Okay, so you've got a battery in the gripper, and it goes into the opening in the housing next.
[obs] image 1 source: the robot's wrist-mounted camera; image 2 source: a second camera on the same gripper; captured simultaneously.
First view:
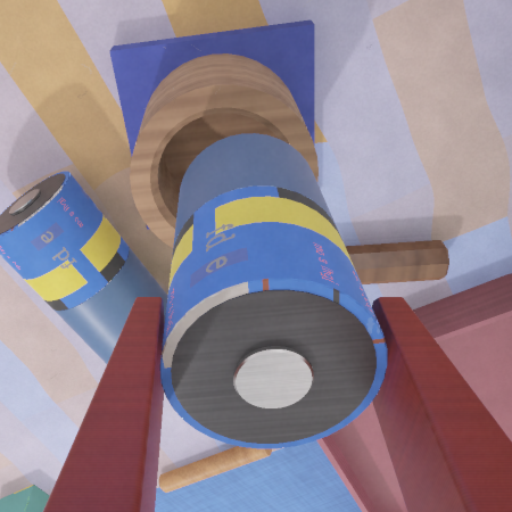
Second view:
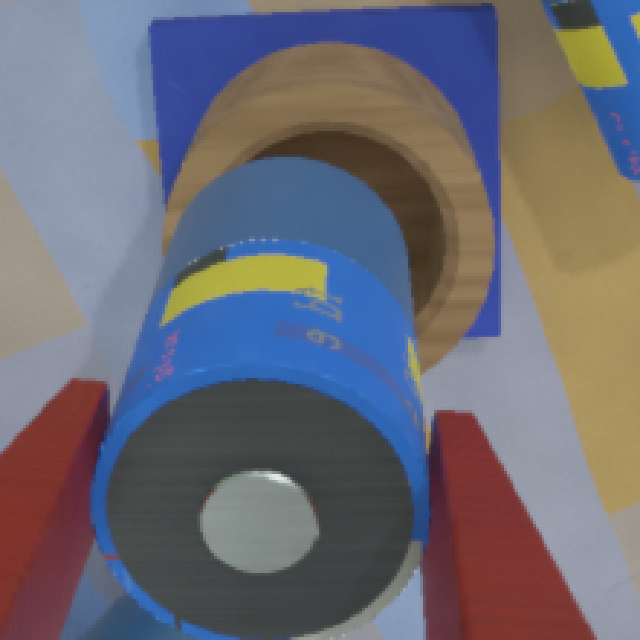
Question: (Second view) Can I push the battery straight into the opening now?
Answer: No. Tilt the battery's rear end 2° closer to the camera, pivoting on its tip. Move the battery 5 mm right. Then push it straight in.
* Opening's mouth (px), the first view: (223, 182)
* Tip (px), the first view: (247, 201)
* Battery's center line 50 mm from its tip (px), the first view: (266, 329)
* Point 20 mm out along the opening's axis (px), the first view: (226, 219)
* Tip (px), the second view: (287, 272)
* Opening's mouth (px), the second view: (328, 249)
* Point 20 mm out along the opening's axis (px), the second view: (326, 301)
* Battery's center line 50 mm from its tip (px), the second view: (266, 459)
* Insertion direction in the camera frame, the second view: [0.14, -0.38, 0.91]
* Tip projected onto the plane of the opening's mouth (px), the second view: (291, 246)
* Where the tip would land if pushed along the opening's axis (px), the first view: (245, 182)
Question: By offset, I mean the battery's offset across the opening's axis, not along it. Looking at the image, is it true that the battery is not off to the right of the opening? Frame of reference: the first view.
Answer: No
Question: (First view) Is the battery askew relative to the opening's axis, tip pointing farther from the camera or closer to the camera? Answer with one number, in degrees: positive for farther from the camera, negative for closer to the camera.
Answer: 2
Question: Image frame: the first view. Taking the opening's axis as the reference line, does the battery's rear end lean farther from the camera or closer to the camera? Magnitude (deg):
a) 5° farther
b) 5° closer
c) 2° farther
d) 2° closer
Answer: d
